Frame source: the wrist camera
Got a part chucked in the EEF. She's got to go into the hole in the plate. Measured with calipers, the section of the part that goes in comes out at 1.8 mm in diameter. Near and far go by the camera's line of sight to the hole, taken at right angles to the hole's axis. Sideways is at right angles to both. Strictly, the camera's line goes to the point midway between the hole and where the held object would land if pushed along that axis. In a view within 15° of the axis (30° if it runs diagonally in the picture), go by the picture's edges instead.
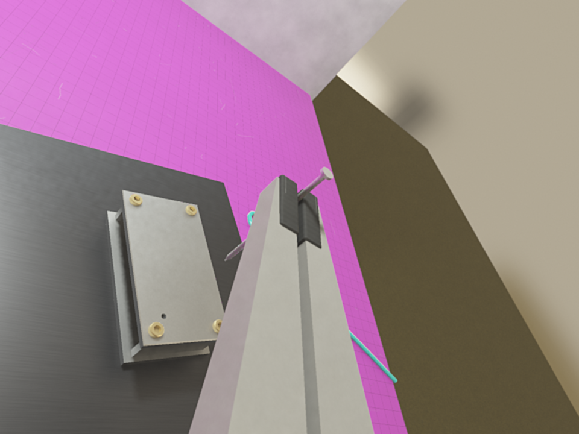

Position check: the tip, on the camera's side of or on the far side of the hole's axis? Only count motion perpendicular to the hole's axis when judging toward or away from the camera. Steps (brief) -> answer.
Tip at (225, 260), hole at (163, 316)
Gap along the axis ≈ 44.3 mm
Pushed straight in, it lands at (165, 314)
Its miss has a component of 1.9 px away from the camera
Scale that way ≈ 2.1 px/mm
Offset = 1.9 / 2.1 = 0.9 mm
=> Far side
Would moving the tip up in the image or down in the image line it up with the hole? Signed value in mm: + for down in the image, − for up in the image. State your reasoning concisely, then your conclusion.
Tip at (225, 260), hole at (163, 316)
Gap along the axis ≈ 44.3 mm
Pushed straight in, it lands at (165, 314)
Its miss has a component of 0.3 px up in the image
Scale that way ≈ 2.43 px/mm
Offset = 0.3 / 2.43 = 0.1 mm
=> +0.1
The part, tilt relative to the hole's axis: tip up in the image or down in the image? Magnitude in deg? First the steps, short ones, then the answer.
Tip at (225, 260)
50 mm back along its center line: (323, 176)
If it were straight, that would be at (322, 172)
The difference has a component of 3.9 px down in the image
At about 3.5 px/mm, that's 3.9 / 3.5 = 1.1 mm
Its rear end leans asin(1.1 / 50) = 1° that way, so its tip points up in the image
=> Up, 1°
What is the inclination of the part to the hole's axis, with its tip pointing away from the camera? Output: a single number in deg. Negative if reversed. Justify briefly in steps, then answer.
Tip at (225, 260)
50 mm back along its center line: (323, 176)
If it were straight, that would be at (322, 172)
The difference has a component of 1.9 px towards the camera
At about 1.4 px/mm, that's 1.9 / 1.4 = 1.4 mm
Its rear end leans asin(1.4 / 50) = 2° that way, so its tip points away from the camera
=> +2
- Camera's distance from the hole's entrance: 17.3 cm
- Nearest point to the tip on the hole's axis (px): (223, 261)
